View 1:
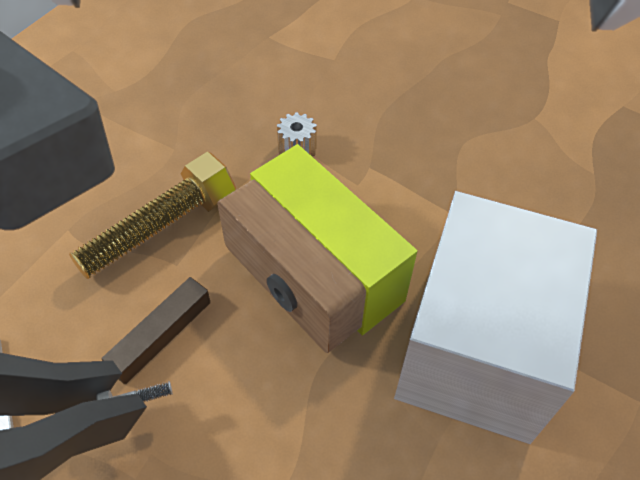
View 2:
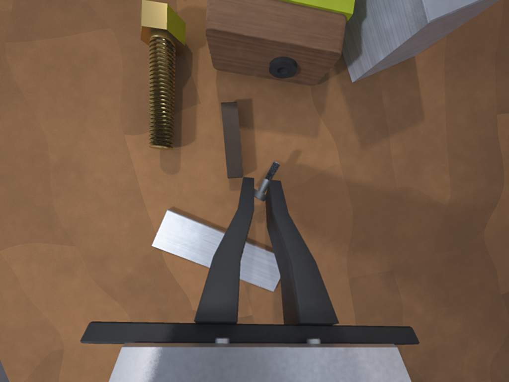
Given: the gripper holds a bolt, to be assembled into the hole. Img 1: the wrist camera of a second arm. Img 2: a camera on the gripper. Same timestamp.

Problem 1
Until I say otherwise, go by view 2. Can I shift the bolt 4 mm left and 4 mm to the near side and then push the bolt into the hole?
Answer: Not yet. Swing the bolt's rear end 23 degrees right and 5 degrees to the far side, pivoting on its tip. Then make that move, and slide it straight in.
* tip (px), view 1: (171, 387)
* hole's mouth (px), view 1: (279, 294)
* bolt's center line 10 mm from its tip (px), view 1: (147, 394)
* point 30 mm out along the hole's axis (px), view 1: (225, 333)
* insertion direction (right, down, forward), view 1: [0.76, -0.53, 0.38]
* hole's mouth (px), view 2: (282, 70)
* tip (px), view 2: (277, 163)
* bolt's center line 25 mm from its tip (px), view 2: (260, 193)
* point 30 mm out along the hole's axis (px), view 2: (277, 116)
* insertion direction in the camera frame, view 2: [0.11, -0.99, -0.09]
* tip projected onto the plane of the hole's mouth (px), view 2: (287, 74)
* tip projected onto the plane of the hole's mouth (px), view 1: (285, 304)
